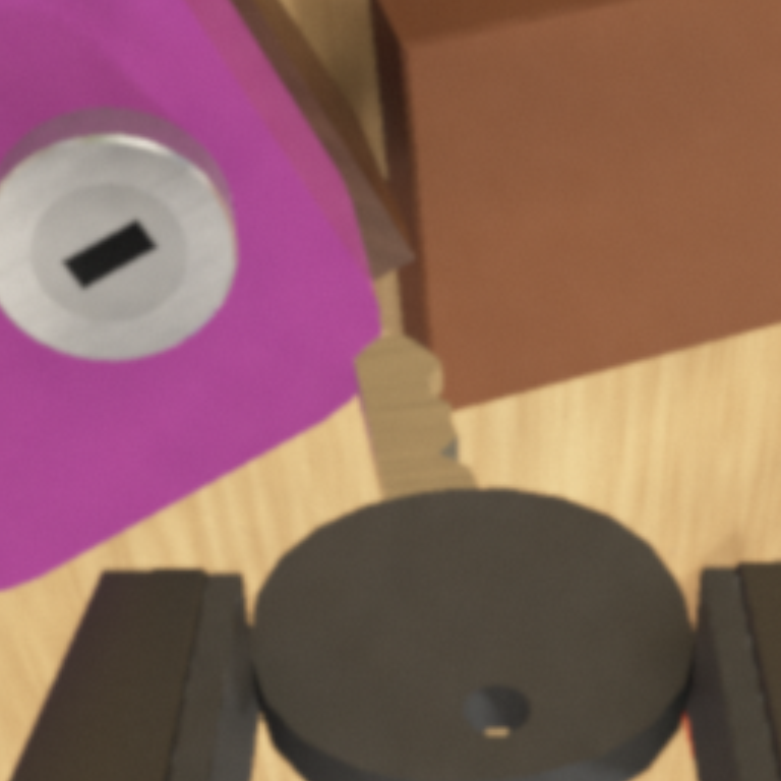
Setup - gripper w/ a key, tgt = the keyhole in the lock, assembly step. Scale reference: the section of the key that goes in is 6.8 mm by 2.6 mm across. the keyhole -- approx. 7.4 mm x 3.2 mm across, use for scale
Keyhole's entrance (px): (109, 254)
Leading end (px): (390, 349)
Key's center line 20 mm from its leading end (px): (429, 490)
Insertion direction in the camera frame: [-0.19, -0.47, 0.86]
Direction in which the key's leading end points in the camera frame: [-0.20, -0.49, 0.85]
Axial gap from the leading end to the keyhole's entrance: 8.9 mm
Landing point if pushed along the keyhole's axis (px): (377, 299)
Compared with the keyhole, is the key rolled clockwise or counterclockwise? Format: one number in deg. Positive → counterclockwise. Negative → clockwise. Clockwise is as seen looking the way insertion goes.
-27
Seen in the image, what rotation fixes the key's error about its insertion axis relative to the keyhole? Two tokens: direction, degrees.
anticlockwise 27
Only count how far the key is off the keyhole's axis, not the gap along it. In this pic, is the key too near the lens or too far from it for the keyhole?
Too far
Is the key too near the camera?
No
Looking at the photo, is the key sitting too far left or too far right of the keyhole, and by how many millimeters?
Too far right, 21.9 mm
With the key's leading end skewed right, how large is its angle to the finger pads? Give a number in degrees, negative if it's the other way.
-10
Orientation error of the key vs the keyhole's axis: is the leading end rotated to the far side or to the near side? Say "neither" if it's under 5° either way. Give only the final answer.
neither
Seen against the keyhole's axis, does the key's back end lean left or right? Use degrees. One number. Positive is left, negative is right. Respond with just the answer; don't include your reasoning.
-1
